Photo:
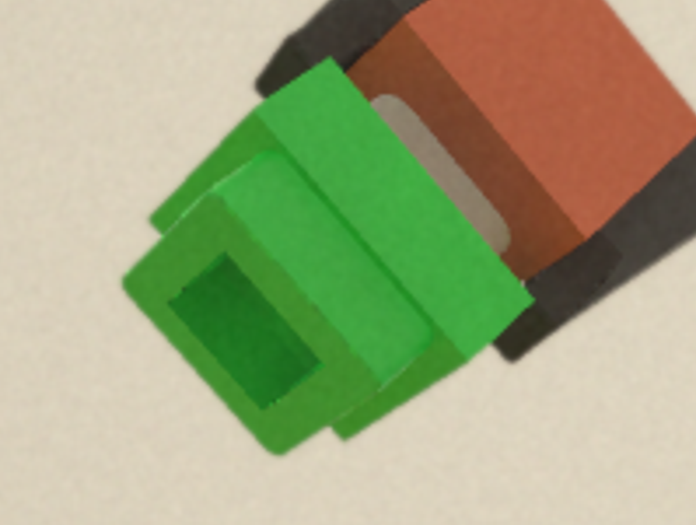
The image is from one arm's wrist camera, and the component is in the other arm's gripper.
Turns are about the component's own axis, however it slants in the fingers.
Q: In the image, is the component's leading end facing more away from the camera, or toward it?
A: Toward
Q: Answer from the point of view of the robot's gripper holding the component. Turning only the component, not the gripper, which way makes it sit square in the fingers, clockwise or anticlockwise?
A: Clockwise
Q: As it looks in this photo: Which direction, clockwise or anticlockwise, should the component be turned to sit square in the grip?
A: Anticlockwise
